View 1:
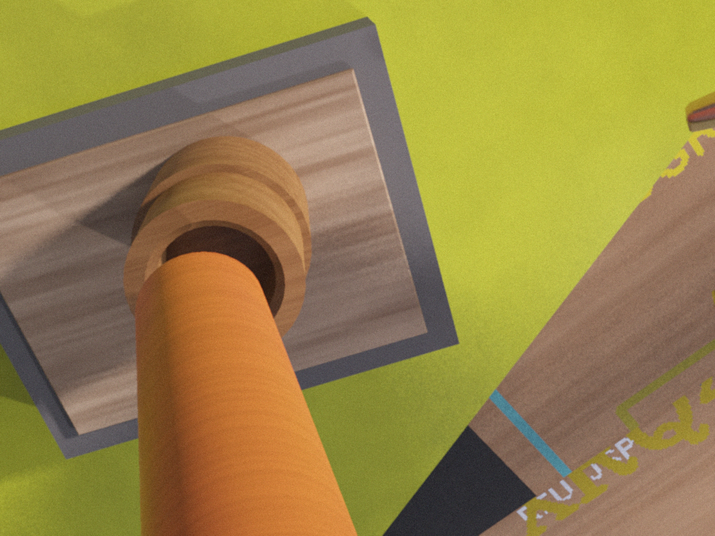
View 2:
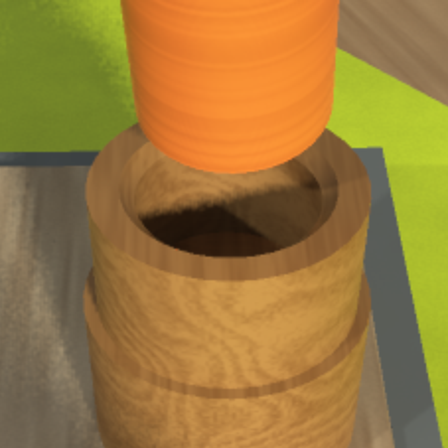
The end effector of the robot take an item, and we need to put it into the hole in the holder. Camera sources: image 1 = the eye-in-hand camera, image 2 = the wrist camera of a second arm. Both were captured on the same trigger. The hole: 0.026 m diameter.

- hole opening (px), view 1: (215, 284)
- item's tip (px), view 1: (201, 310)
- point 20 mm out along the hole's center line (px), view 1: (207, 329)
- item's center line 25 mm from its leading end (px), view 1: (214, 375)
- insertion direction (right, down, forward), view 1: [-0.09, -0.40, 0.91]
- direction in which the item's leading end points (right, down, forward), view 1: [-0.27, -0.38, 0.88]
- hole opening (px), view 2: (228, 185)
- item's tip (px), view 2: (234, 98)
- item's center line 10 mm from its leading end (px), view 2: (231, 35)
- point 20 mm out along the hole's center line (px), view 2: (230, 51)
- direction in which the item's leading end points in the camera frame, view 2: [0.03, 0.48, 0.88]
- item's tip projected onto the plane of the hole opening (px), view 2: (232, 177)
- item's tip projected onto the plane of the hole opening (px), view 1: (207, 284)
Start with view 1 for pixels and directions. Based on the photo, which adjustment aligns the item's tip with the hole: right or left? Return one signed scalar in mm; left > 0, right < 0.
-2
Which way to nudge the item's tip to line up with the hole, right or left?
right
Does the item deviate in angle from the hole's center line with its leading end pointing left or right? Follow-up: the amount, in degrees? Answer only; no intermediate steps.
10 deg left
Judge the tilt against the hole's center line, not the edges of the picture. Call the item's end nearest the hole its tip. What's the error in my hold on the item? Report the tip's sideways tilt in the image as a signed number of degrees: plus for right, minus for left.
-10°
